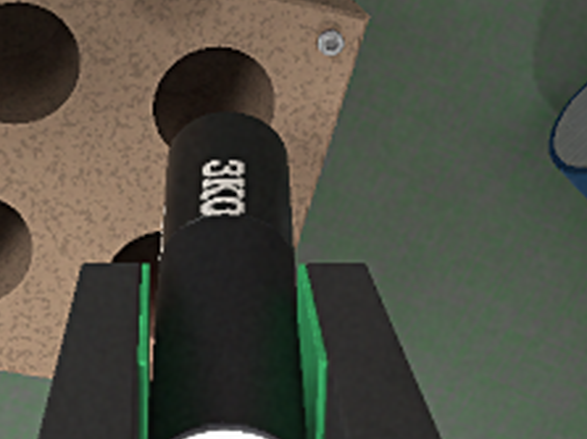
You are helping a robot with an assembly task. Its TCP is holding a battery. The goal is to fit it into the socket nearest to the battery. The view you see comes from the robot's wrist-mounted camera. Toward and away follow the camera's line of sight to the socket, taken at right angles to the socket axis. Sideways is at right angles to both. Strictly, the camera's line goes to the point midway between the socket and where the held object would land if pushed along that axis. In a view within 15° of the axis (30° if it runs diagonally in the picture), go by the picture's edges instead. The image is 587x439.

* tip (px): (227, 161)
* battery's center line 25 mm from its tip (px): (227, 263)
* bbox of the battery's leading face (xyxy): [167, 110, 288, 211]
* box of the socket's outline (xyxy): [153, 46, 275, 163]
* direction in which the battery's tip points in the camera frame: [0.04, -0.51, 0.86]
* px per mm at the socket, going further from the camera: 5.7
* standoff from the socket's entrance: 19 mm
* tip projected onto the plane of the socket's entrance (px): (206, 119)
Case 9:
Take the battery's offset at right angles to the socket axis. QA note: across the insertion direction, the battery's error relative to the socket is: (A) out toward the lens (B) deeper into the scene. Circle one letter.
B
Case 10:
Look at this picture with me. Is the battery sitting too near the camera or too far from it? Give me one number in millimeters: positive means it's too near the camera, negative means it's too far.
-1 mm
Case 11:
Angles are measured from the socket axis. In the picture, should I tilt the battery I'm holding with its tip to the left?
Yes
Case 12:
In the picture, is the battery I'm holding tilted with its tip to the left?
No
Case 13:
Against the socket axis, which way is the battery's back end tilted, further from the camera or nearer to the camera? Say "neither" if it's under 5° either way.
further
